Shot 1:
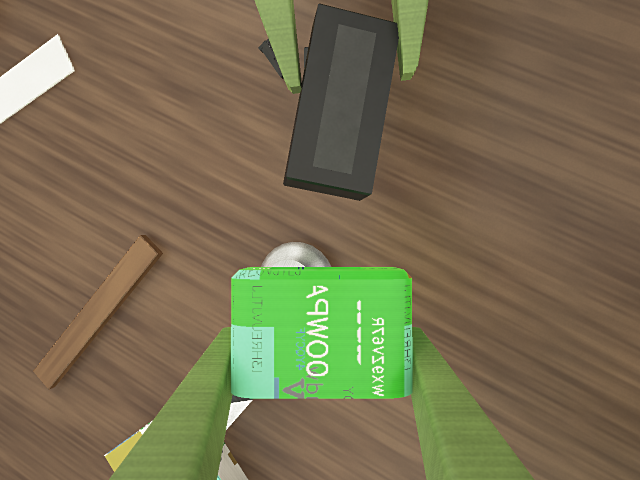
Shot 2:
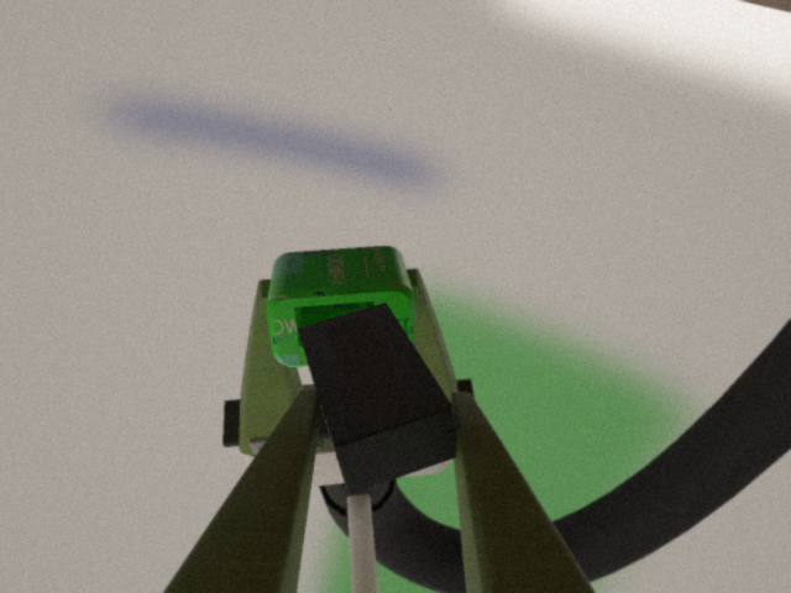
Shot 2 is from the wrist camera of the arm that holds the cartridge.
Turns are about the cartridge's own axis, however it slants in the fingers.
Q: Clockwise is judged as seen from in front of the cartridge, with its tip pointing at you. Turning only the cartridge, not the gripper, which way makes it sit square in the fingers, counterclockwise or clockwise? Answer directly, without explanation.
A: counterclockwise
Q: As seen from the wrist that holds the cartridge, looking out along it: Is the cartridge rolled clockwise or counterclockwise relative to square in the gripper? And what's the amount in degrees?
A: 12° counterclockwise
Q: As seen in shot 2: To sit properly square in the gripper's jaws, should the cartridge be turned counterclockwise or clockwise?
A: clockwise
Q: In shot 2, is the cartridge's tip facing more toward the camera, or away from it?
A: away
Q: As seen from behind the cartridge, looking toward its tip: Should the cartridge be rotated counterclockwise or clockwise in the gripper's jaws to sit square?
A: clockwise
